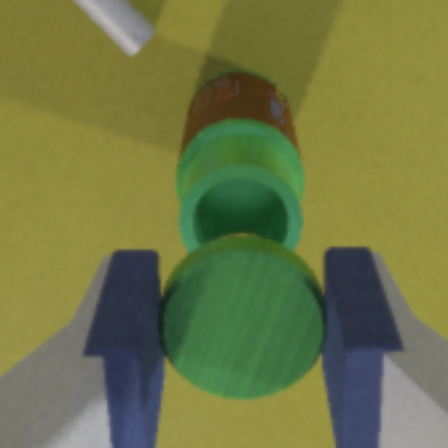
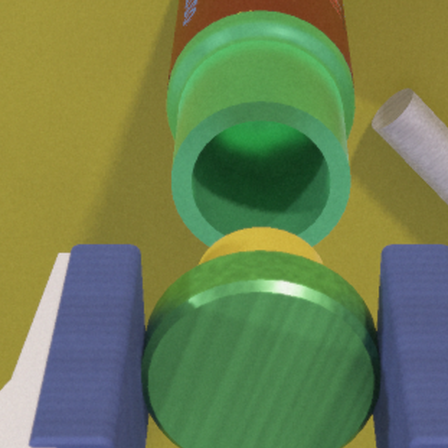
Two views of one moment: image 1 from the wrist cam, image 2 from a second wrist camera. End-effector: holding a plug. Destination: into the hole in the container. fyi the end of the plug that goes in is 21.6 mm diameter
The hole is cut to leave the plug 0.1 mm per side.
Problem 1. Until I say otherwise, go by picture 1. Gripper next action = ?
It's lined up and straight, so push it straight in.
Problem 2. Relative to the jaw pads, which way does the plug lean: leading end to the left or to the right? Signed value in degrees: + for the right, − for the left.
0
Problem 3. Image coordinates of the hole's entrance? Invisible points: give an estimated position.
x=240, y=223
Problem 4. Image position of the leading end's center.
x=241, y=276
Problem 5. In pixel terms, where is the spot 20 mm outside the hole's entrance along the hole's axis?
x=241, y=258
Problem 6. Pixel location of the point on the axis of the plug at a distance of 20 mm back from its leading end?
x=242, y=322
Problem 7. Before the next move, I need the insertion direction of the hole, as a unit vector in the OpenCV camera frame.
[-0.05, -0.21, 0.98]
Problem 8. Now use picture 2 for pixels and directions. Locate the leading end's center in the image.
x=261, y=285
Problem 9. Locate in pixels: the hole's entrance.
x=260, y=184
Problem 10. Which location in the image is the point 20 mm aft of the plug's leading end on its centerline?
x=261, y=371
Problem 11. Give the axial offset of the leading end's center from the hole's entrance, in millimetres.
29 mm
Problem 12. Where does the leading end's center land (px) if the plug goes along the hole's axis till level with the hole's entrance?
x=260, y=184
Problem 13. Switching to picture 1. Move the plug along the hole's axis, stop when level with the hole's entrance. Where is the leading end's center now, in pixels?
x=240, y=223
